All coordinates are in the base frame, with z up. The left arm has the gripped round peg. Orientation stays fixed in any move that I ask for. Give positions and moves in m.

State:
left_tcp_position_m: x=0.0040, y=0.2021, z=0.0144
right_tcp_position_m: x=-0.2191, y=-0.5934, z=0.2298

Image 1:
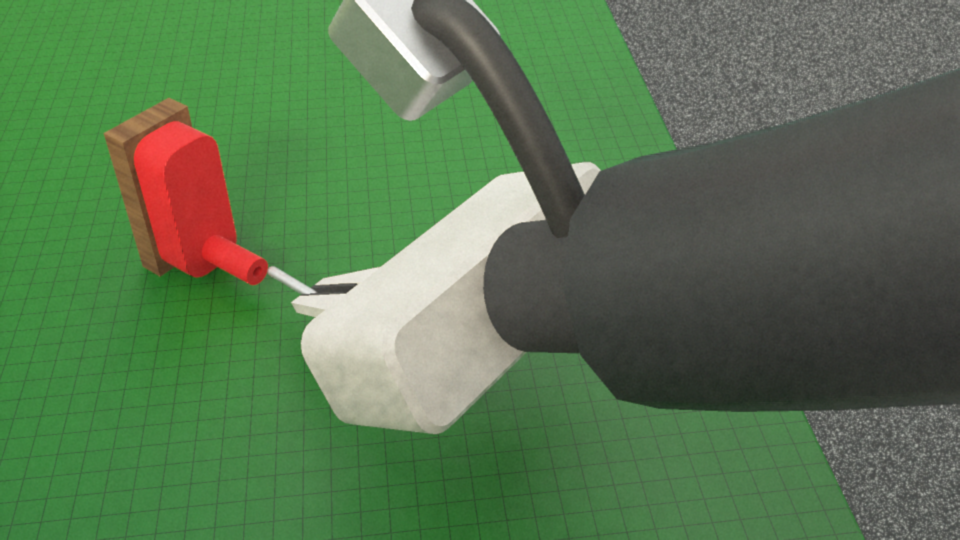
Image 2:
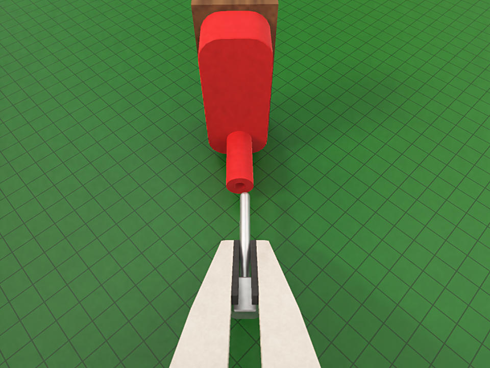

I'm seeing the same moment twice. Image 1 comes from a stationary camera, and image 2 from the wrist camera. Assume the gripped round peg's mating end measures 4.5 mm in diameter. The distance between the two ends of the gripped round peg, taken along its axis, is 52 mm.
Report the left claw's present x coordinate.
0.0040
